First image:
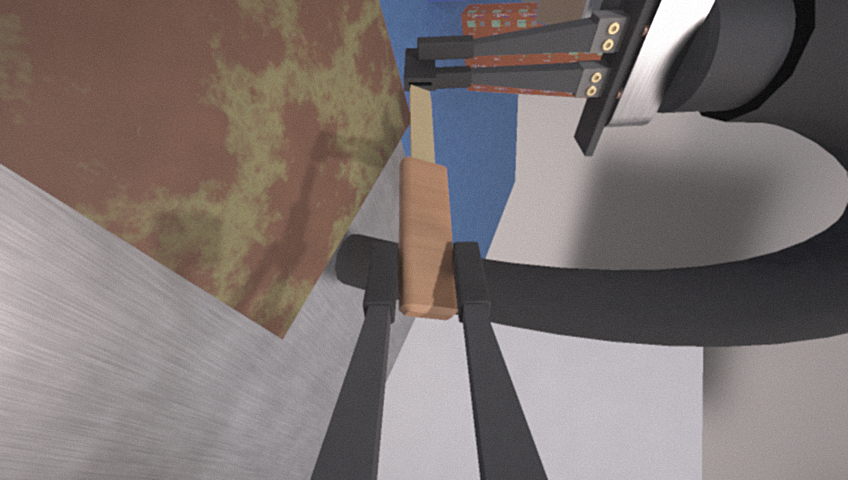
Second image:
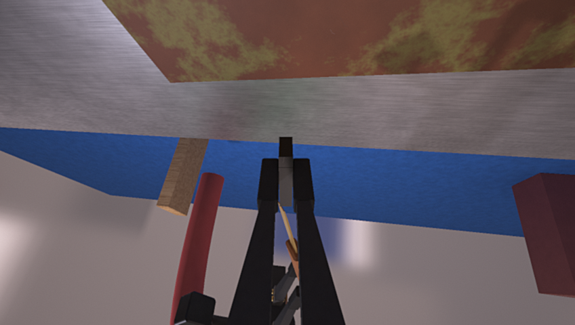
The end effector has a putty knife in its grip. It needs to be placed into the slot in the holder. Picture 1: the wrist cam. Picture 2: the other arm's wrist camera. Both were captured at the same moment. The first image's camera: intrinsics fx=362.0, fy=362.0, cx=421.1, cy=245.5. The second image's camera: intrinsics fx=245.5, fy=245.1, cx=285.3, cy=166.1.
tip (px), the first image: (420, 88)
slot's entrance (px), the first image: (420, 84)
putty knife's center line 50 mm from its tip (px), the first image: (423, 166)
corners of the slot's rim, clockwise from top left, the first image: (408, 82), (431, 82), (431, 86), (408, 87)
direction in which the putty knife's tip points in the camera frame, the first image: [-0.03, -0.87, 0.48]
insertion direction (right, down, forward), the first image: [0.00, -0.77, 0.64]
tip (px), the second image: (281, 206)
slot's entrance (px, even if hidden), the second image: (285, 195)
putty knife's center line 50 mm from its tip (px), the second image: (294, 248)
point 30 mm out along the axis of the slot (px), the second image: (285, 224)
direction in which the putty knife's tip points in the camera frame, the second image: [-0.19, -0.74, -0.64]
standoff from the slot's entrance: 10.0 mm
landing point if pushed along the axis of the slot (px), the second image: (280, 195)
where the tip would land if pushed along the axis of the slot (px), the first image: (420, 79)
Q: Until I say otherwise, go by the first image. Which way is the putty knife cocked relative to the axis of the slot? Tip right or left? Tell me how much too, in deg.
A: left, 1 deg
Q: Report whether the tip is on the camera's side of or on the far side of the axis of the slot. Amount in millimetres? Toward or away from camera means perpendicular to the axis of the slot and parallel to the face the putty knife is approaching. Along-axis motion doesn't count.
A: camera's side, 3.0 mm
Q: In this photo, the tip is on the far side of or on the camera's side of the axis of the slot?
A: camera's side
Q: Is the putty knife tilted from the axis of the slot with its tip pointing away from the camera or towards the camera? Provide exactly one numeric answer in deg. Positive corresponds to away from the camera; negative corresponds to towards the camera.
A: -11
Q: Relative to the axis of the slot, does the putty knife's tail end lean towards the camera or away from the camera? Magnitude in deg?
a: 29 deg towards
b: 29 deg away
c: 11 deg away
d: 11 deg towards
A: c
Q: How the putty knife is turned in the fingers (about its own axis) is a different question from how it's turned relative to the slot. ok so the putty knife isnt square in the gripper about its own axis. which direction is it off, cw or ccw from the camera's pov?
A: cw
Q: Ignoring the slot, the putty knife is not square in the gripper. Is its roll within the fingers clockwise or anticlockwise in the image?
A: Clockwise
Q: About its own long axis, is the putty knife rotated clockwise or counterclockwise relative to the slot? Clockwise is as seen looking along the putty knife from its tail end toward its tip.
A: clockwise
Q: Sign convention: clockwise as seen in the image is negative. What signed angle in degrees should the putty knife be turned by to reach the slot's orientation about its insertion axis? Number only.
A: 24
